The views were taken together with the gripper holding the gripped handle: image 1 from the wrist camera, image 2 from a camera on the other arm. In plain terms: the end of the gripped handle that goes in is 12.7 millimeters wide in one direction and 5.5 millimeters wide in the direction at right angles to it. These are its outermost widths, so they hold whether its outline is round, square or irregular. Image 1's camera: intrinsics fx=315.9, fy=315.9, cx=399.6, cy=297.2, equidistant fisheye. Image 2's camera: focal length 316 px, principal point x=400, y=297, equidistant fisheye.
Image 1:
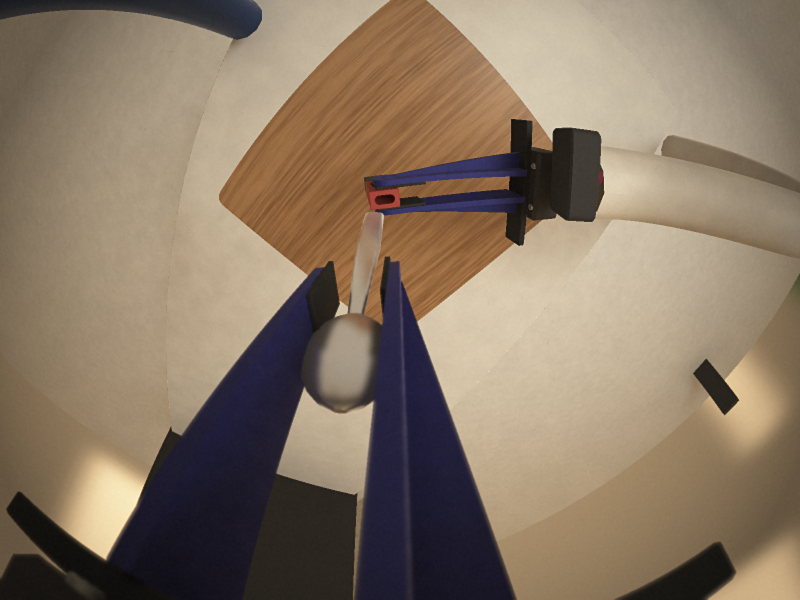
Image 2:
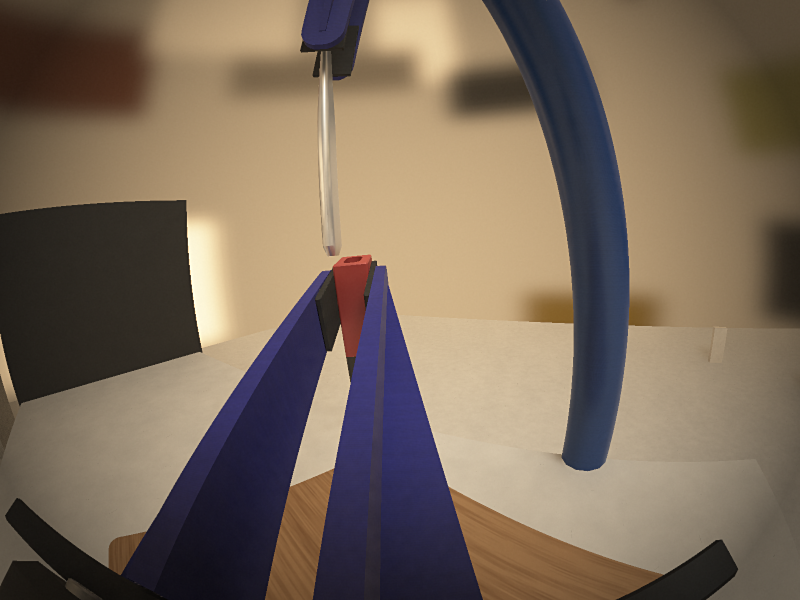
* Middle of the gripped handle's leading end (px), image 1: x=374, y=214
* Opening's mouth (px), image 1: x=384, y=199
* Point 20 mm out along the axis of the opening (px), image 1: x=388, y=207
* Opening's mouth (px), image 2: x=353, y=259
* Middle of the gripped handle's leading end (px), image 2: x=333, y=255
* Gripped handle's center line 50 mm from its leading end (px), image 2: x=326, y=140
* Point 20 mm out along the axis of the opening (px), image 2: x=347, y=207
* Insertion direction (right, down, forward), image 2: [0.08, 0.96, 0.28]
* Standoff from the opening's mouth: 1.1 mm
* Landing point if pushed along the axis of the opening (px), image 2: x=333, y=258
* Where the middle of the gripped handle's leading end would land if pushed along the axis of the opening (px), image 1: x=374, y=213
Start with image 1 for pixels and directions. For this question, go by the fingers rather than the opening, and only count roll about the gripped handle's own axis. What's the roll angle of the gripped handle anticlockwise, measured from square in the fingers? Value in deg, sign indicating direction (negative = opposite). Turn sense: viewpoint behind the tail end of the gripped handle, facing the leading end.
-8
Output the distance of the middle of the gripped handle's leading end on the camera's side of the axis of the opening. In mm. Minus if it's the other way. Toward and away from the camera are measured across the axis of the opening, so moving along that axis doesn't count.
-6.8
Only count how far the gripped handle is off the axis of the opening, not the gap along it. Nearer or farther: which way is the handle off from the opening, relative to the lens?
Farther
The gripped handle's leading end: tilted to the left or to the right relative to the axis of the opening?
Right
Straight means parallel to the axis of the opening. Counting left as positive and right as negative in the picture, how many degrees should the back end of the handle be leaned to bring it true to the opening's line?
-8°
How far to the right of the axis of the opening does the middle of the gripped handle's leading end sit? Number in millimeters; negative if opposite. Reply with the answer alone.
-10.0
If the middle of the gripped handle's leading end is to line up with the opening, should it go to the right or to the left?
Right
